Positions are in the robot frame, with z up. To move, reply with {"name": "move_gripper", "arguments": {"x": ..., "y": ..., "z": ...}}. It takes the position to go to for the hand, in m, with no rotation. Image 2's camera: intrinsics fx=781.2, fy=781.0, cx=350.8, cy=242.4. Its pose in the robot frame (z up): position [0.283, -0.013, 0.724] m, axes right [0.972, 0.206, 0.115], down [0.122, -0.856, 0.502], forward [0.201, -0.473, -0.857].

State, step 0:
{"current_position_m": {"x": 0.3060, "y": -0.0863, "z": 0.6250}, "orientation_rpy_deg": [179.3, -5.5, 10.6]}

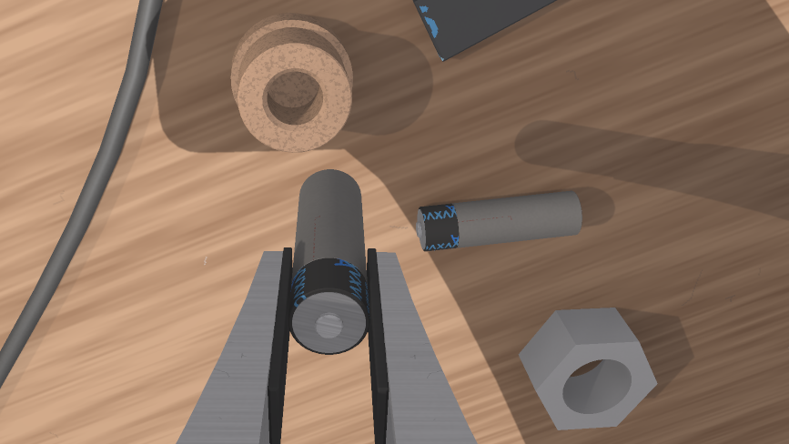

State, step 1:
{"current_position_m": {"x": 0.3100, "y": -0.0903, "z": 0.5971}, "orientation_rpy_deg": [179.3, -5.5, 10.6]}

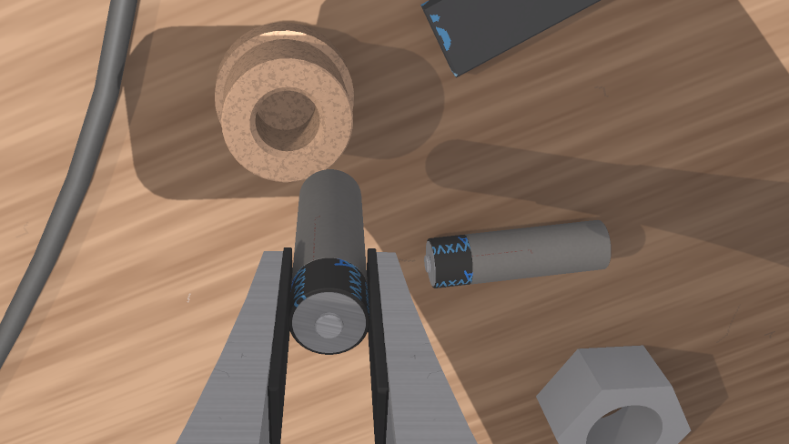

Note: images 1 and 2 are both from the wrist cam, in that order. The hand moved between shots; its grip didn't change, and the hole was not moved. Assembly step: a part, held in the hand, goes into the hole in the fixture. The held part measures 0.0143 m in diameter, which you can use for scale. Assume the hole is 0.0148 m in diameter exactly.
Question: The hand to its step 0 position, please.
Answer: {"name": "move_gripper", "arguments": {"x": 0.3060, "y": -0.0863, "z": 0.6250}}
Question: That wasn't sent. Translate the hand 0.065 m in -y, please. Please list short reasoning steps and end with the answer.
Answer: Now at {"x": 0.3100, "y": -0.0903, "z": 0.5971}
Move by {"x": 0.0000, "y": -0.0650, "z": 0.0000}
x: 0.3100 + 0.0000 = 0.3100
y: -0.0903 - 0.0650 = -0.1553
z: 0.5971 + 0.0000 = 0.5971
Final answer: {"name": "move_gripper", "arguments": {"x": 0.3100, "y": -0.1553, "z": 0.5971}}
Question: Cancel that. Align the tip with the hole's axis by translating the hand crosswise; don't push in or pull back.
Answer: {"name": "move_gripper", "arguments": {"x": 0.2983, "y": -0.0772, "z": 0.5971}}
